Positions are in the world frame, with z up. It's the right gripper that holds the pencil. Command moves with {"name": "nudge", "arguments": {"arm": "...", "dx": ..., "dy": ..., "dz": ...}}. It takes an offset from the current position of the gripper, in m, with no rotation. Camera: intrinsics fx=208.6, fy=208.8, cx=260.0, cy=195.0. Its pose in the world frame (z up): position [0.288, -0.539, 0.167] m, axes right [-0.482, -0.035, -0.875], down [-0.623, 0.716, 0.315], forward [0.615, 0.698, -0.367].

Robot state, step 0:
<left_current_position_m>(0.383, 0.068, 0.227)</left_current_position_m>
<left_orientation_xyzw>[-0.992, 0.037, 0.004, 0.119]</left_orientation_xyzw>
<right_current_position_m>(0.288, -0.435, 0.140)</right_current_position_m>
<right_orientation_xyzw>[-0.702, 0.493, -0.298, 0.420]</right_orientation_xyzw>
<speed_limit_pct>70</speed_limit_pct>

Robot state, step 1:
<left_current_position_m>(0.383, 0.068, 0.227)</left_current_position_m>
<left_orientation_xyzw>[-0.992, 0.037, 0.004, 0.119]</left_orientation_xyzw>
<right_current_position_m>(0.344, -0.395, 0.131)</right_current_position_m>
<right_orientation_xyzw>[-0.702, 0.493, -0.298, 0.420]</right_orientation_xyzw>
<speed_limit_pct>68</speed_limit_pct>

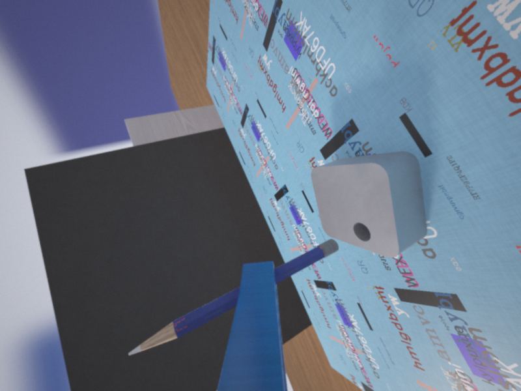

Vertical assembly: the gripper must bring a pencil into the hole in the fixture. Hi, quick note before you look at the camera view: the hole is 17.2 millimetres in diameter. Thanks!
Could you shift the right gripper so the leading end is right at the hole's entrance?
{"name": "nudge", "arguments": {"arm": "right", "dx": -0.001, "dy": 0.002, "dz": -0.031}}
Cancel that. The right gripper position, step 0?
(0.288, -0.435, 0.140)
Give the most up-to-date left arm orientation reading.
[-0.992, 0.037, 0.004, 0.119]
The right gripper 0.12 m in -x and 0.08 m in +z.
{"name": "nudge", "arguments": {"arm": "right", "dx": -0.120, "dy": 0.000, "dz": 0.080}}
